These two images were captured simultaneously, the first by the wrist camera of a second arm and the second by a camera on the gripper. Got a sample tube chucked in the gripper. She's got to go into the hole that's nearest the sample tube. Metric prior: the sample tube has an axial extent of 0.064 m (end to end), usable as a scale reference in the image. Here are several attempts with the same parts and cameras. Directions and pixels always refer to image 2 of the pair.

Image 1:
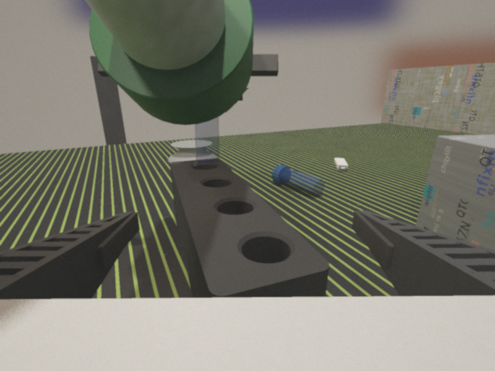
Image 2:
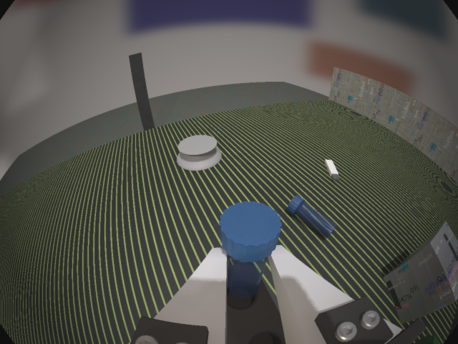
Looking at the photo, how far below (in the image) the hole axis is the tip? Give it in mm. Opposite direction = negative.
-4.5
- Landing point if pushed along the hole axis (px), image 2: (243, 287)

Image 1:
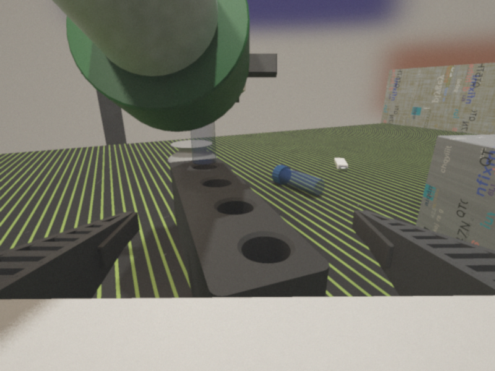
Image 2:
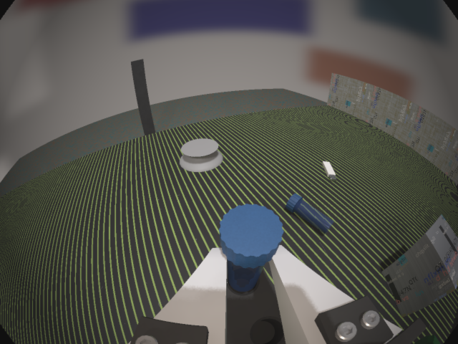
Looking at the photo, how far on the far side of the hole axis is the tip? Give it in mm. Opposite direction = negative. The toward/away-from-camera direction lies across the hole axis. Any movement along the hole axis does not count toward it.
-0.1
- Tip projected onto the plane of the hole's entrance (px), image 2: (242, 280)

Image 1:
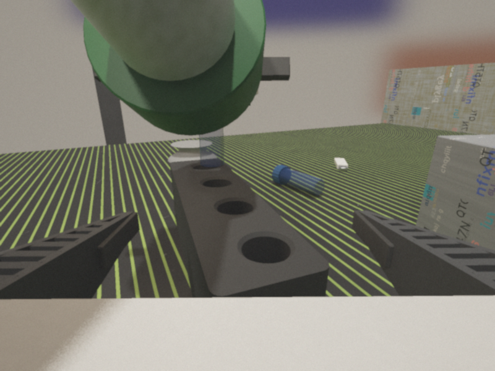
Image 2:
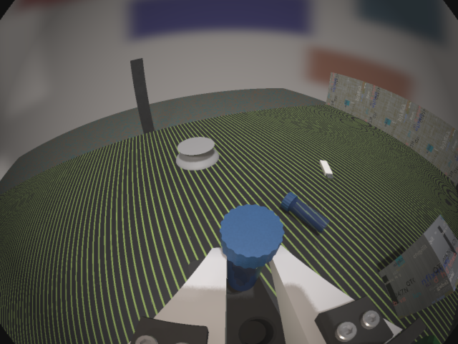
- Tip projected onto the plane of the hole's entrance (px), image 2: (241, 278)
